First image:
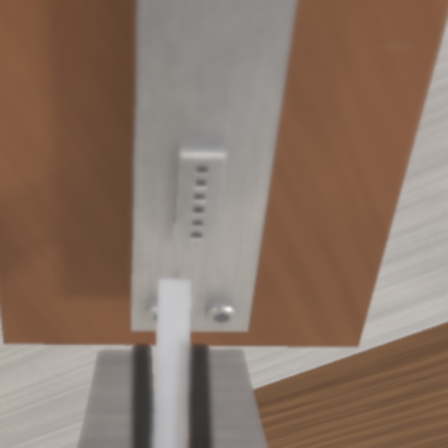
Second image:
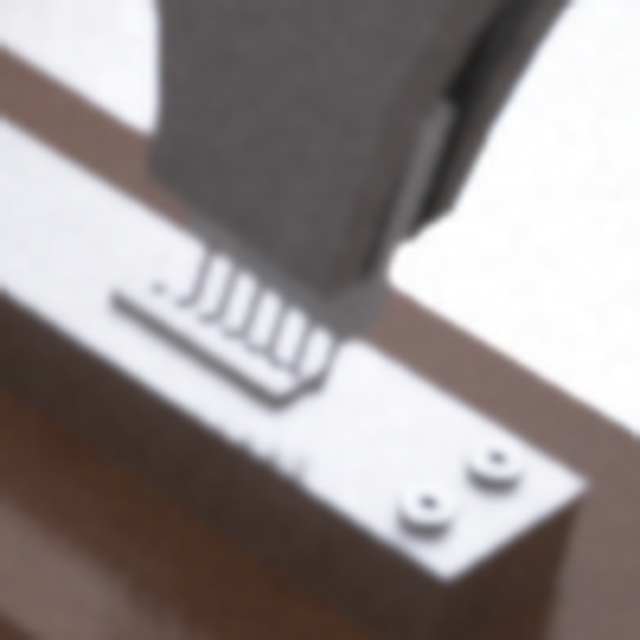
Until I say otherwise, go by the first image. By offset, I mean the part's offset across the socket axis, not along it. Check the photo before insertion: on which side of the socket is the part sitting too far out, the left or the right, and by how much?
The left, 3.0 mm

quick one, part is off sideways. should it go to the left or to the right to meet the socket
to the right

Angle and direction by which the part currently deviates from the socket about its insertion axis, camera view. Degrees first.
3° counterclockwise

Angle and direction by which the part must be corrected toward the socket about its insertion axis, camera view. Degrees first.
3° clockwise

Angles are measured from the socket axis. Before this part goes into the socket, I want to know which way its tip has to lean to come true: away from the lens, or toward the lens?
Away from the lens

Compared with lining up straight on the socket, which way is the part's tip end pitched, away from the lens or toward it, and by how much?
Toward the lens, 9°

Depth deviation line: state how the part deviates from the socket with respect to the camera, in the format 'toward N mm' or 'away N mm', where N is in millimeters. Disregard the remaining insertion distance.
away 5.6 mm

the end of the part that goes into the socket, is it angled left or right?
right

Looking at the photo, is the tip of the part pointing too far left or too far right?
It's pointing too far right.

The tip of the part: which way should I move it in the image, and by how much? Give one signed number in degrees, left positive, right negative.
3°
